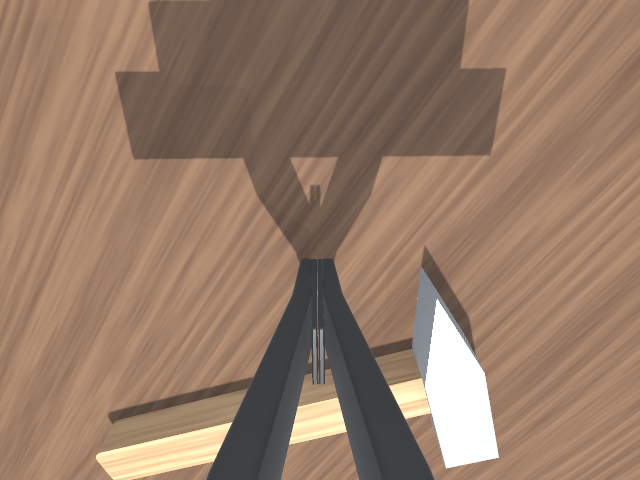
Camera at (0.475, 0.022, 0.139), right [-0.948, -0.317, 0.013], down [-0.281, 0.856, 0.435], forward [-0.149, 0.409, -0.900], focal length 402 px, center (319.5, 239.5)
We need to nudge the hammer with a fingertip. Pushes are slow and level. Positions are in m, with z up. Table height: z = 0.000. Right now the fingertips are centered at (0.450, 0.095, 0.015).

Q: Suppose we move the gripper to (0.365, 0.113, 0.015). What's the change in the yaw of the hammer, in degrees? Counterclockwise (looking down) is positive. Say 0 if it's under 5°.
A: -42
